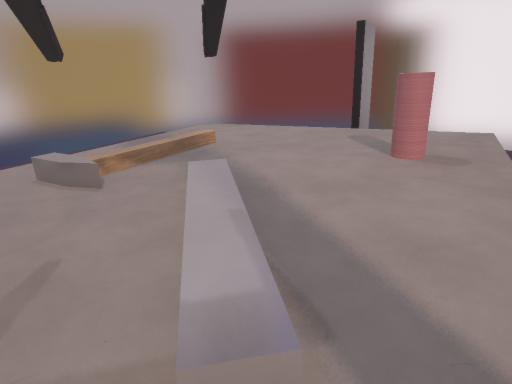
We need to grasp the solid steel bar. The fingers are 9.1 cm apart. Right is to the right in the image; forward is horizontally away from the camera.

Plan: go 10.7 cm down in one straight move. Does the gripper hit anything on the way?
Yes.
